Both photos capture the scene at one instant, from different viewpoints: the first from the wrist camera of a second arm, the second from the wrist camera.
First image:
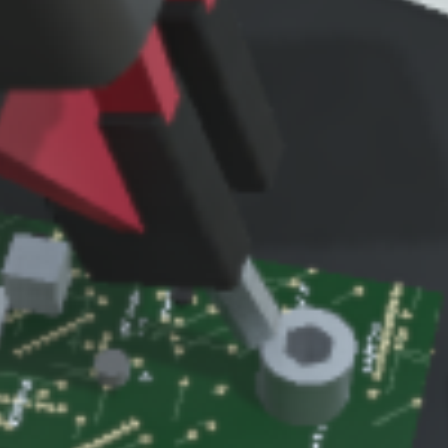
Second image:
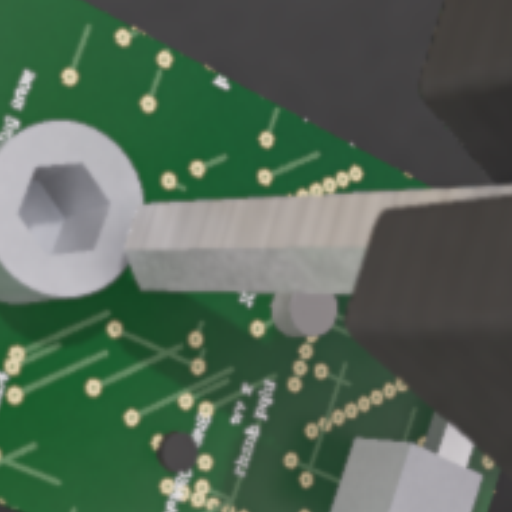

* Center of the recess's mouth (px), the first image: [308, 345]
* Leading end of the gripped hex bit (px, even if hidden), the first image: [259, 328]
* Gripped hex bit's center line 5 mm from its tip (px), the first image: [245, 306]
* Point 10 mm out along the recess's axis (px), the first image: [313, 295]
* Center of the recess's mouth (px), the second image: [64, 208]
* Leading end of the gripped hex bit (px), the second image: [149, 246]
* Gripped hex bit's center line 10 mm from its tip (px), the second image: [270, 244]
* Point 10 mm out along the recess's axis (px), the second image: [128, 187]
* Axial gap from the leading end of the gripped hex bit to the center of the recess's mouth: 1 mm
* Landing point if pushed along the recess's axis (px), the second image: [141, 247]
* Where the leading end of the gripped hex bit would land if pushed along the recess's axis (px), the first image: [259, 335]
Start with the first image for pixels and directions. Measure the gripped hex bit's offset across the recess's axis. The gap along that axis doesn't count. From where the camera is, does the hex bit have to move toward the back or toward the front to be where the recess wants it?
front
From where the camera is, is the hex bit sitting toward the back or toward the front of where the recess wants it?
back
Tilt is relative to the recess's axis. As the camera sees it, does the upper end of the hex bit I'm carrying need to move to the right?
Yes
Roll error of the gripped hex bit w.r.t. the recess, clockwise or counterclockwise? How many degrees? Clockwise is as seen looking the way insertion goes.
0.8° clockwise
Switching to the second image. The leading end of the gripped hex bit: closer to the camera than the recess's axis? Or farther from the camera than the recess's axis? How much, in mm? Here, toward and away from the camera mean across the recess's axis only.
5 mm farther
